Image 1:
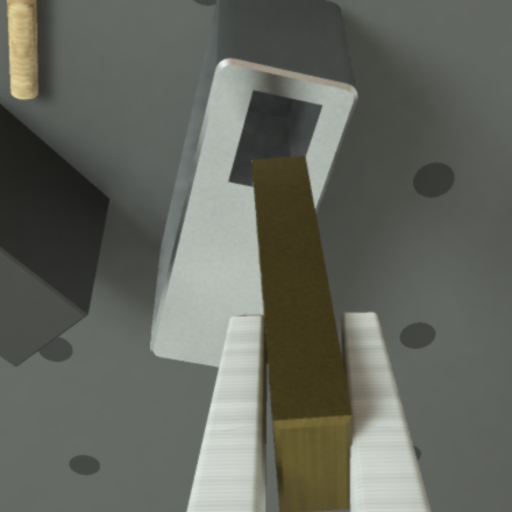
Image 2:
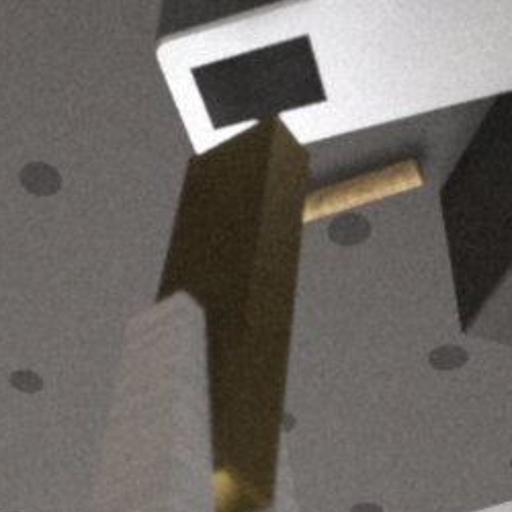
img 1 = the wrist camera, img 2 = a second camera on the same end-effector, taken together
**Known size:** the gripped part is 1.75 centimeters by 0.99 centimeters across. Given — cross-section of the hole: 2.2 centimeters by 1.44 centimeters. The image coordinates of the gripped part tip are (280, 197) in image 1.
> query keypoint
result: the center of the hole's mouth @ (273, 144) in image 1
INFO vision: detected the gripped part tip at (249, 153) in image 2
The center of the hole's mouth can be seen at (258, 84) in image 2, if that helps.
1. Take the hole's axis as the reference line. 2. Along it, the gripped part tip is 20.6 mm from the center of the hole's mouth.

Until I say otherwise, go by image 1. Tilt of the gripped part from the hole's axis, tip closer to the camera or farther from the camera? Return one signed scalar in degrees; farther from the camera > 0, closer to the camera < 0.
+3.9
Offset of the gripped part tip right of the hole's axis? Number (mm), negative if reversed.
+0.7
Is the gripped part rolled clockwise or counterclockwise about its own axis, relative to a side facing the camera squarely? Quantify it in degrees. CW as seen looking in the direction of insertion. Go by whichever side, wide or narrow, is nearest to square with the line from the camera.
3.7° clockwise
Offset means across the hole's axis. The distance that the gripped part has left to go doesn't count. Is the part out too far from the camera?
No
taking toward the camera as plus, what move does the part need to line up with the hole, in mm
-0.9 mm
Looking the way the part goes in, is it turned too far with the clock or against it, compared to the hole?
Against it
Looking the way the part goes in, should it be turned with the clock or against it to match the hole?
With it
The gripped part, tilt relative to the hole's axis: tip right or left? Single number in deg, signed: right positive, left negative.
-2.1
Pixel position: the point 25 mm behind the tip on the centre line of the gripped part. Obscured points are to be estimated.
(289, 272)
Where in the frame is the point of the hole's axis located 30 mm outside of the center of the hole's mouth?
(278, 230)
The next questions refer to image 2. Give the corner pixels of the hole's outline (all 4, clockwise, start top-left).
(187, 67), (308, 32), (329, 101), (213, 132)
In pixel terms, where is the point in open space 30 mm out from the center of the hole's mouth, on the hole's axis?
(254, 188)
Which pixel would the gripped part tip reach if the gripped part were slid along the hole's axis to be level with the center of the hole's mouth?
(252, 84)
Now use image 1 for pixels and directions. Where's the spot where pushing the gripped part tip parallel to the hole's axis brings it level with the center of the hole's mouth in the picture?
(277, 140)
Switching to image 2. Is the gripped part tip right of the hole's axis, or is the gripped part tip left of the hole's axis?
left
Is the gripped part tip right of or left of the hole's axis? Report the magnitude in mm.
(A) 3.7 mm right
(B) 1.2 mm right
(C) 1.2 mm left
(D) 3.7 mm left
C
